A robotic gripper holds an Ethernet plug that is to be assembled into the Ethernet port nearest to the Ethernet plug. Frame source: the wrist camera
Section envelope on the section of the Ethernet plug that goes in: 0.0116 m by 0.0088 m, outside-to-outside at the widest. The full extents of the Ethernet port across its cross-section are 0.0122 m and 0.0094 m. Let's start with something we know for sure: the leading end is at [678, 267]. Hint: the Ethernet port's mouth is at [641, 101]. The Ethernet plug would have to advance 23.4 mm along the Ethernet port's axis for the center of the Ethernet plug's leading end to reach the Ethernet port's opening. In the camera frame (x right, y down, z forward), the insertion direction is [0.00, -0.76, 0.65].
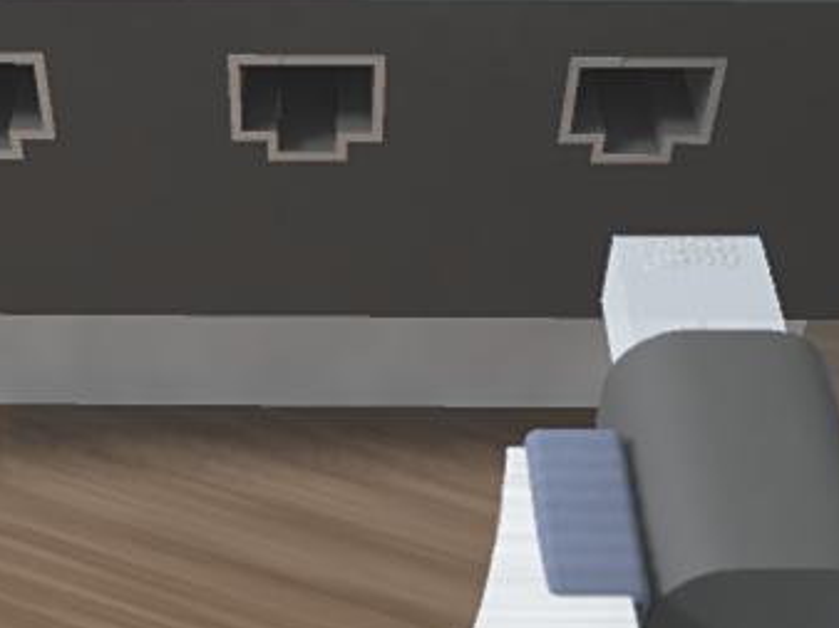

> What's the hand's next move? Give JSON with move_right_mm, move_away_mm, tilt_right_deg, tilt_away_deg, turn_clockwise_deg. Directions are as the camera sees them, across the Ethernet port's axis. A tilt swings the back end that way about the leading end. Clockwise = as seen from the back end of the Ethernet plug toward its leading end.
{"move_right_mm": 0.0, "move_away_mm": 0.0, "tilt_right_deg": 0, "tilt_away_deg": 0, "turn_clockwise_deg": 0}
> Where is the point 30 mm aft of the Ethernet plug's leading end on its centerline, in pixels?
[743, 550]
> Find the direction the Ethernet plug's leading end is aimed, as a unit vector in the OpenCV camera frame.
[0.00, -0.76, 0.65]
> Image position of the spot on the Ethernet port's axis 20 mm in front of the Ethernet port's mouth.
[672, 240]
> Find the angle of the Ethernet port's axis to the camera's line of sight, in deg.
35°
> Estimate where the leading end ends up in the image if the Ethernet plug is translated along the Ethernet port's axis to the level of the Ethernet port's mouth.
[641, 101]
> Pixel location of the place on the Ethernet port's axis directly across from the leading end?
[678, 267]
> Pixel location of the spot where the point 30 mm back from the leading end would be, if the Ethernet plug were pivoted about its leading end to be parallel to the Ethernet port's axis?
[742, 550]
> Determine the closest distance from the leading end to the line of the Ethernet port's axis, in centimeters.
0.00 cm
